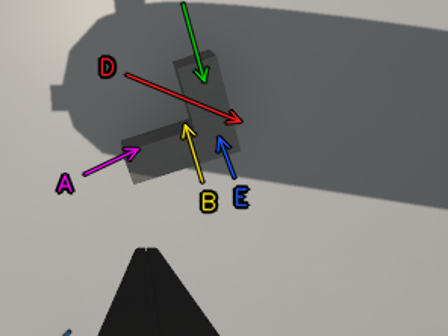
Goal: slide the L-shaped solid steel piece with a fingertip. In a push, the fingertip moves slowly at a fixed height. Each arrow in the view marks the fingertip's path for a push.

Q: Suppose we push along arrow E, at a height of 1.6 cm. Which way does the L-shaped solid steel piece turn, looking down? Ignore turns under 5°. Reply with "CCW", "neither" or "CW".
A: CCW
